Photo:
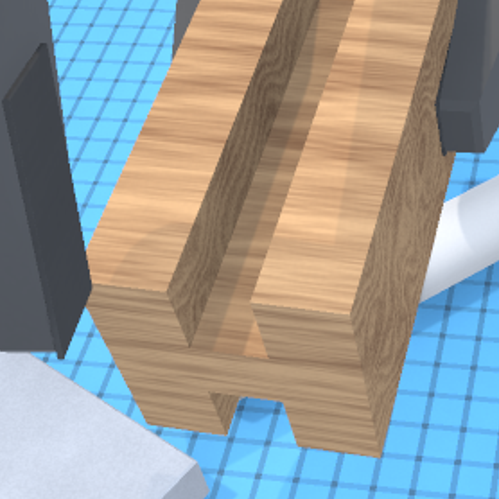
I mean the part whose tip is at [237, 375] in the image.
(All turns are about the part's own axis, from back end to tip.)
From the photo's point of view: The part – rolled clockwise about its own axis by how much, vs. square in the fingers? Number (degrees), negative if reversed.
2
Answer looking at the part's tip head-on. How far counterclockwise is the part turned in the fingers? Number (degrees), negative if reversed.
-2
